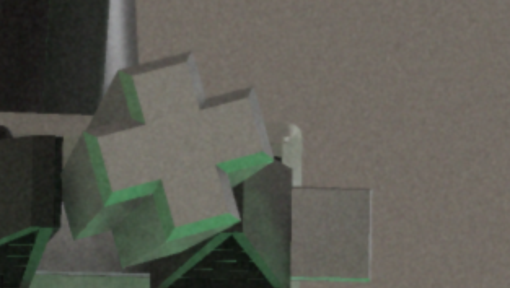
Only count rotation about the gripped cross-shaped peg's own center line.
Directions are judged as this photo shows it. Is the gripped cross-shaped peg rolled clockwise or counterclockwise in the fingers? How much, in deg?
counterclockwise, 16.9 degrees

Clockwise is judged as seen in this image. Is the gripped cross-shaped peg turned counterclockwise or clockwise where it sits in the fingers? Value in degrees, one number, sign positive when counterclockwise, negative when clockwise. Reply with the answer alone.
16.9

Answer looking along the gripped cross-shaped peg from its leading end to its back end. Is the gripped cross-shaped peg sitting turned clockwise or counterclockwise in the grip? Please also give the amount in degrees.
counterclockwise, 16.9 degrees
